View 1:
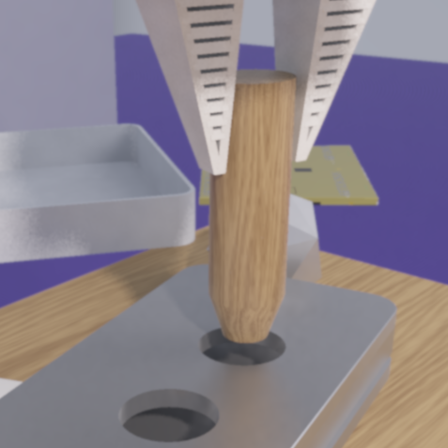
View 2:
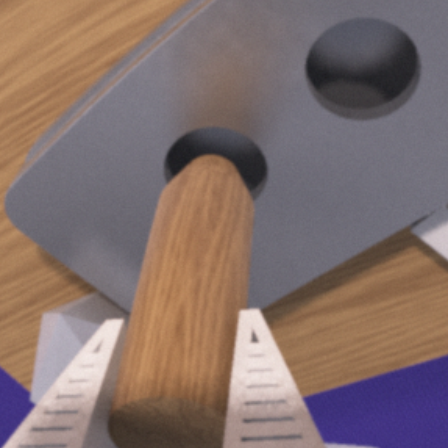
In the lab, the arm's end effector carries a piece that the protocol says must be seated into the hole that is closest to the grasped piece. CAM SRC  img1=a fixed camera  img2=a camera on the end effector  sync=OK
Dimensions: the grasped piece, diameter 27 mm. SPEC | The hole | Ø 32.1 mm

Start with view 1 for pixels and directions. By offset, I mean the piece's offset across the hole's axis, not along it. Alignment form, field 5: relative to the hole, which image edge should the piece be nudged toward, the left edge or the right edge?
Left edge
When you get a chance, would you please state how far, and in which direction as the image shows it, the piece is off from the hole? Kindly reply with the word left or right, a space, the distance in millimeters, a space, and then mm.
right 1 mm
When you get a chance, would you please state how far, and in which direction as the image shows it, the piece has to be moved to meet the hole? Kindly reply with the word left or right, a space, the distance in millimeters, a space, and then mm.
left 1 mm
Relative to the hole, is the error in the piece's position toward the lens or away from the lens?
Toward the lens
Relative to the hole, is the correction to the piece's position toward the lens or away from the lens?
Away from the lens
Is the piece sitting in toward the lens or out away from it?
in
